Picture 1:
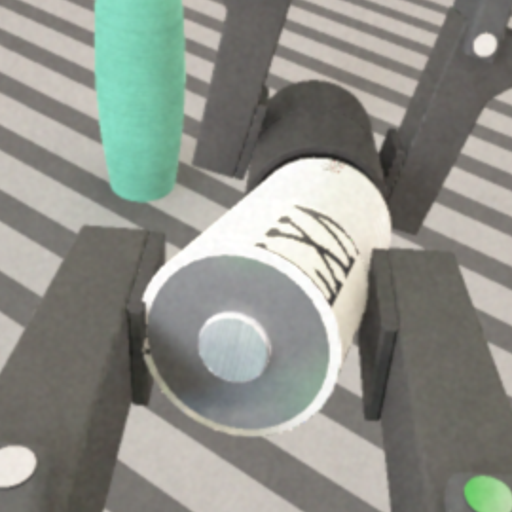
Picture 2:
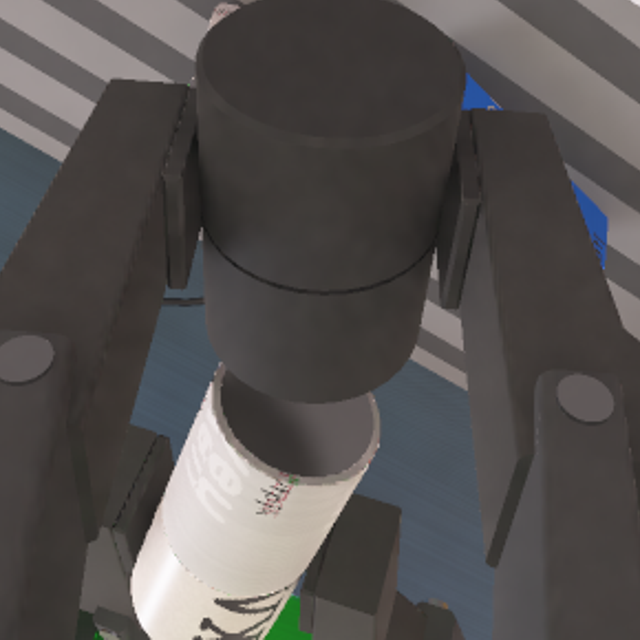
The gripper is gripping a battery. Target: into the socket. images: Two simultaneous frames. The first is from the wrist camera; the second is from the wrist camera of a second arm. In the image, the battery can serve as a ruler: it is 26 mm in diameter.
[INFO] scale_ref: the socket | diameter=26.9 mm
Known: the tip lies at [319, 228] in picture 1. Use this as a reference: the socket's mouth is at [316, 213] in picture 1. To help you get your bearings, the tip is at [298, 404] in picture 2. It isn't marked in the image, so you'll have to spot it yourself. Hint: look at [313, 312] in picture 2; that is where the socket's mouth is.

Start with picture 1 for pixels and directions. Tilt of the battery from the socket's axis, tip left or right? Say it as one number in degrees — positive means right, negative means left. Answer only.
12.7

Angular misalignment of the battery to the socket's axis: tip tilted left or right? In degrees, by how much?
right, 12.7 degrees

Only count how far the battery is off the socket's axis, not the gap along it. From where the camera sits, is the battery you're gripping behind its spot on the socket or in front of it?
In front

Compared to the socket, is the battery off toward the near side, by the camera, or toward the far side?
Toward the near side, 4.6 mm.

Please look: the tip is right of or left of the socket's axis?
right

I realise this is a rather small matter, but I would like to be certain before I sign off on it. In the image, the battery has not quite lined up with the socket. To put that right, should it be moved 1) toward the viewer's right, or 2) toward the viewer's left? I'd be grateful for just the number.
2

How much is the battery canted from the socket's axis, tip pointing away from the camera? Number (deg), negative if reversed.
11.5

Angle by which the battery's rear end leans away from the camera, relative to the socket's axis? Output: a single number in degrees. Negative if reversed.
-11.5

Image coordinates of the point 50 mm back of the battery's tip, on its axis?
[236, 345]

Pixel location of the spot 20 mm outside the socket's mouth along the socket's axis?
[318, 264]

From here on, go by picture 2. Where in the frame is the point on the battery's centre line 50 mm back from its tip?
[206, 586]

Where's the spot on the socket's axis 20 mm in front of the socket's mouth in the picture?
[307, 397]

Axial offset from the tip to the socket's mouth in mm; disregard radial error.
15.2 mm

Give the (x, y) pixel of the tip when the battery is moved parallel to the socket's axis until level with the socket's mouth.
[303, 338]

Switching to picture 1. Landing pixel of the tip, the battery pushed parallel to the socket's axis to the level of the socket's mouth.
[318, 192]
